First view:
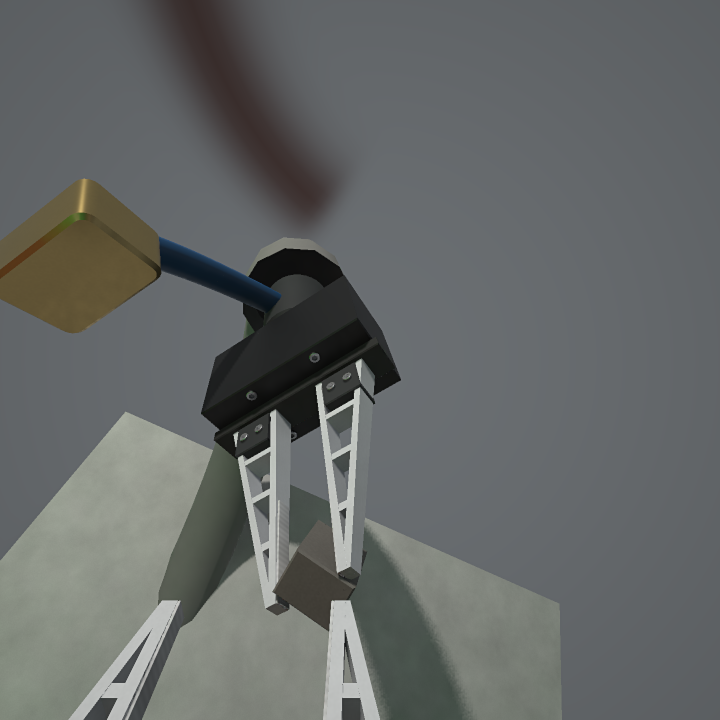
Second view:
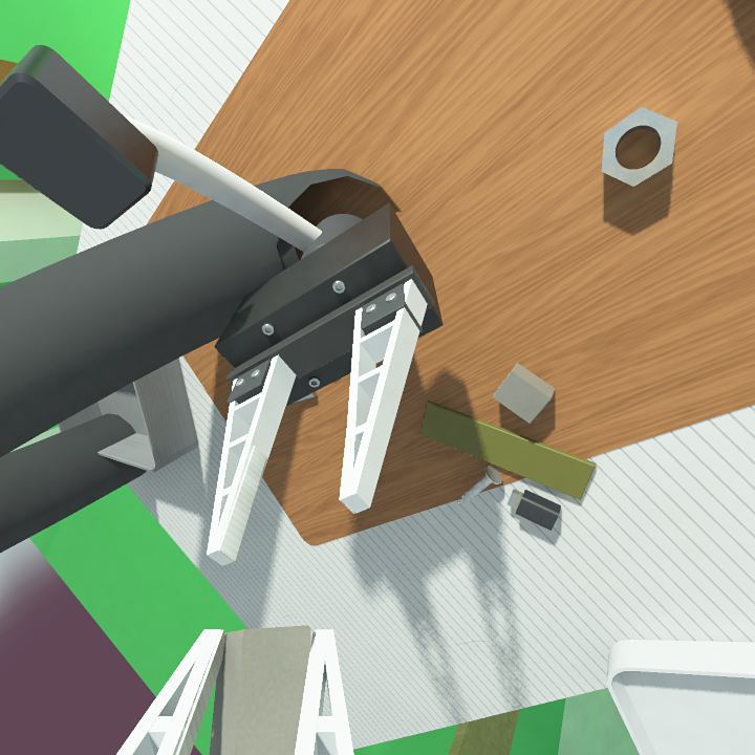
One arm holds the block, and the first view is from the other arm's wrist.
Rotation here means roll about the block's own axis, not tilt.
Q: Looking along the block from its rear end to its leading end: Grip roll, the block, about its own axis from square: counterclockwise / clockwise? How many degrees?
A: clockwise, 30°
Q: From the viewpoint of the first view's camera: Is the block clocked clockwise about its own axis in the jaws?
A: no
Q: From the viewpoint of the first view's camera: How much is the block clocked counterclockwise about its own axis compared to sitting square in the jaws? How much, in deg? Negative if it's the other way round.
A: +30
